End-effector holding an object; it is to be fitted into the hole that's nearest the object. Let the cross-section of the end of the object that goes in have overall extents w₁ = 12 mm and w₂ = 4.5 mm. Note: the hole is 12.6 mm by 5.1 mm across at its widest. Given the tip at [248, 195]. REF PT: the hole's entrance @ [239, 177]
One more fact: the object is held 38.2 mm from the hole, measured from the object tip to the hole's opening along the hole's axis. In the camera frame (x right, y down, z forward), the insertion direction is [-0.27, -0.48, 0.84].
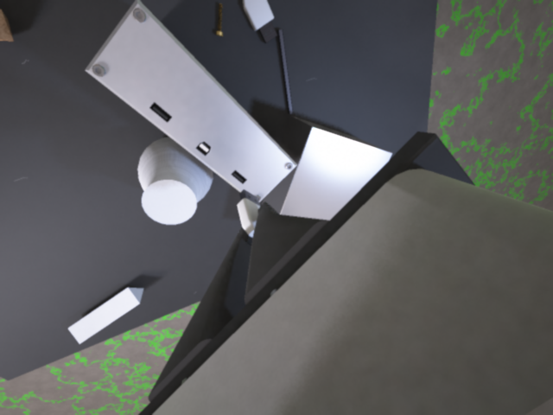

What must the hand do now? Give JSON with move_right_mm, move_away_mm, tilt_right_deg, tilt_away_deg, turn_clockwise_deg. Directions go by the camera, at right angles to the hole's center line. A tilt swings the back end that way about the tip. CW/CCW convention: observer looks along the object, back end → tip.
{"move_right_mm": -1.8, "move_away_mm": 2.3, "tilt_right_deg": 2, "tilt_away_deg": -12, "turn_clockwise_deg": 4}

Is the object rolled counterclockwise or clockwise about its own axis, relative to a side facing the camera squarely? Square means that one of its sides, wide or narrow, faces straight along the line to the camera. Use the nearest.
Counterclockwise

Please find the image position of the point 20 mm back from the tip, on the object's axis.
[254, 216]

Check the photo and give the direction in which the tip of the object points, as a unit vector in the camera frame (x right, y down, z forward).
[-0.28, -0.65, 0.71]

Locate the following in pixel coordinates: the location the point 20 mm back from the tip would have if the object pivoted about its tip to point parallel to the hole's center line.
[254, 210]

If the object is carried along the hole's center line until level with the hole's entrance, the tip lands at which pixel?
[240, 173]

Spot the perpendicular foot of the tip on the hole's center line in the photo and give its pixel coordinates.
[246, 199]
